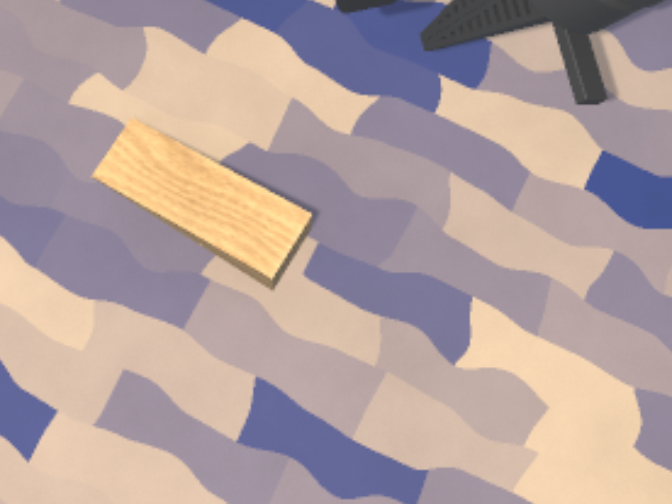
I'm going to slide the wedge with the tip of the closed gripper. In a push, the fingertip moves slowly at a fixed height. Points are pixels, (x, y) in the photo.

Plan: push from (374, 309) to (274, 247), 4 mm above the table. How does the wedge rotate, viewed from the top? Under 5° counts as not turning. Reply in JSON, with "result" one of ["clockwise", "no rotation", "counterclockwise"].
{"result": "no rotation"}
